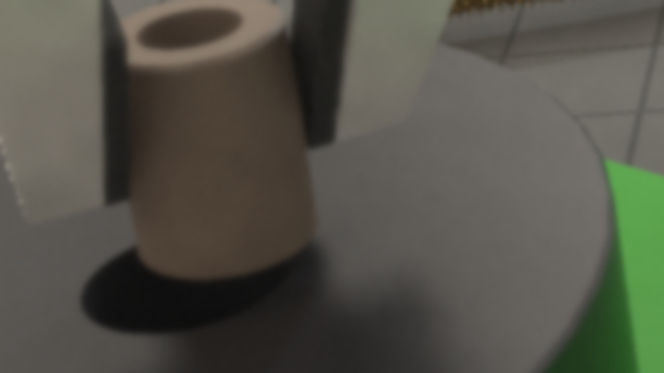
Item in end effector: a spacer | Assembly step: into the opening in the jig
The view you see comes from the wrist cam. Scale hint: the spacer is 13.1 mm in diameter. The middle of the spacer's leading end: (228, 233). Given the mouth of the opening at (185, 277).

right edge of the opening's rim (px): (290, 252)
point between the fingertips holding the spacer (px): (209, 151)
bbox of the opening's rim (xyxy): [80, 225, 291, 335]
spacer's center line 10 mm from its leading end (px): (204, 106)
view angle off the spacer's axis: 63°
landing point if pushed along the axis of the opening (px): (233, 254)
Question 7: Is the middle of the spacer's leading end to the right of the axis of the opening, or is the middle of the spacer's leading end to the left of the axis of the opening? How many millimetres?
3.7 mm right
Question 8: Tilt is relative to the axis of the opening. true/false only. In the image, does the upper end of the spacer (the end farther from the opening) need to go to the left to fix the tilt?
true
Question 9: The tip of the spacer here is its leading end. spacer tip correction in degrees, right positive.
2
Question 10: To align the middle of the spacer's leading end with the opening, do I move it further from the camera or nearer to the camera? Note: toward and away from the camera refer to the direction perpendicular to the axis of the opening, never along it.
nearer
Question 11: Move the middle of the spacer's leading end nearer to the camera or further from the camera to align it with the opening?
nearer
